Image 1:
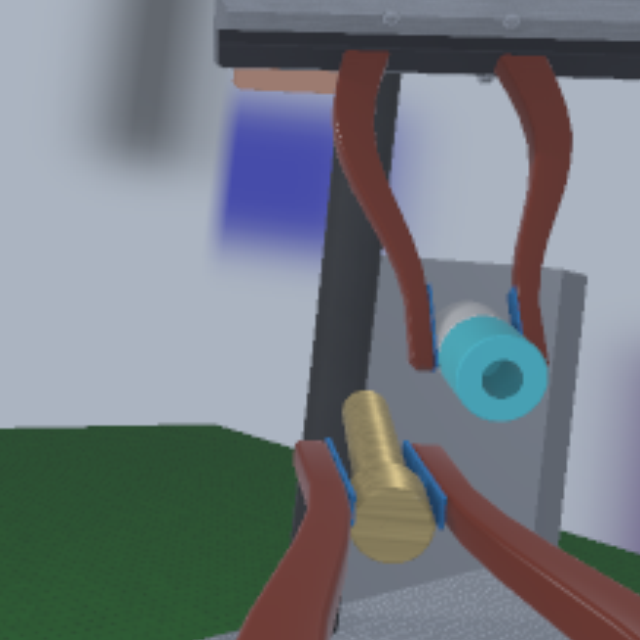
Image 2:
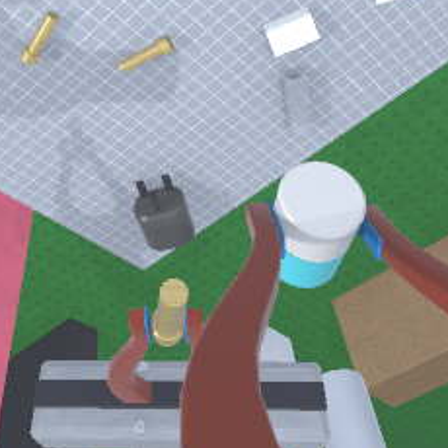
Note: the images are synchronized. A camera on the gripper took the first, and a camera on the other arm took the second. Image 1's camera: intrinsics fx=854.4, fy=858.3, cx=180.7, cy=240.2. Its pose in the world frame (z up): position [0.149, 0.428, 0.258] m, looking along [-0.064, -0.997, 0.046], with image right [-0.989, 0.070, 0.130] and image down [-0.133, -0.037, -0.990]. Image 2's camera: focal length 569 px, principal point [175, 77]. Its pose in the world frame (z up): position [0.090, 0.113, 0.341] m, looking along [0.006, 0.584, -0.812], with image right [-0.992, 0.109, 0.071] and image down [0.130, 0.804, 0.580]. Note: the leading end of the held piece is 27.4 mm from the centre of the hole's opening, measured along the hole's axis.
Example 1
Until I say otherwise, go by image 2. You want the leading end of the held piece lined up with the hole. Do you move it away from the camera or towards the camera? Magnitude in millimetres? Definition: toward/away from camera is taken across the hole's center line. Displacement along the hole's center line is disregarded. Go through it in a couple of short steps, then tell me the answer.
Image 2: tip at [174, 292], hole at [300, 251]
Image 1: tip at [365, 411], hole at [502, 379]
Let g be the gap along the axis, d the offset away from image 2's camera, and s the offset to the right in image 2
s ≈ -33.0 mm
In image 2 it looks 27.3 mm out along the axis: 0.45 g - 0.87 d - 0.2 s = 27.3
In image 1 it looks -11.0 mm out along the axis: 0.44 g + 0.76 d + 0.47 s = -11.0
Solving: g = 27.1 mm, d = -9.8 mm
So: 9.8 mm away

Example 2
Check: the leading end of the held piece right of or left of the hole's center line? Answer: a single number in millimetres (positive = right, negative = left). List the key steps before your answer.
Tip at [174, 292], hole at [300, 251]
Gap along the axis ≈ 27.4 mm
Pushed straight in, it lands at [173, 255]
Its miss has a component of 124.0 px left
Scale that way ≈ 3.76 px/mm
Offset = 124.0 / 3.76 = 33.0 mm
So: -33.0

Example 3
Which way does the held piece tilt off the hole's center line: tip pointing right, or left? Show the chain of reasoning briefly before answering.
Tip at [174, 292]
30 mm back along its center line: [168, 320]
If it were straight, that would be at [174, 324]
The difference has a component of 6.1 px left
At about 2.89 px/mm, that's 6.1 / 2.89 = 2.1 mm
Its rear end leans asin(2.1 / 30) = 4° that way, so its tip points right
So: right
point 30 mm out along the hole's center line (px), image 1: [553, 435]
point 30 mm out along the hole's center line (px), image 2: [284, 292]
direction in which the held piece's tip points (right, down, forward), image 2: [0.06, -0.62, -0.78]
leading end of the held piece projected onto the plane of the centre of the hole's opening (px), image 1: [345, 364]

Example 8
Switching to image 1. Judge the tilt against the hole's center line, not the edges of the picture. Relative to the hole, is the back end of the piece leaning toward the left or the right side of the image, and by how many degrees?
Toward the left side, 4 degrees

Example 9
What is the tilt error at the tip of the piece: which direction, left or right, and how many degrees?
Right, 4°
